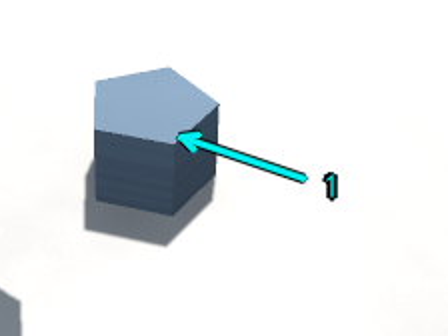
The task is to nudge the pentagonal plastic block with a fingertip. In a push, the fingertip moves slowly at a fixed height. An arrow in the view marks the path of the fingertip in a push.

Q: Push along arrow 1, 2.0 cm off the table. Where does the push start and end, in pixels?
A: From (303, 178) to (181, 137)

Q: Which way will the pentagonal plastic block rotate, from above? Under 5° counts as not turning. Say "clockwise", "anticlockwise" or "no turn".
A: no turn
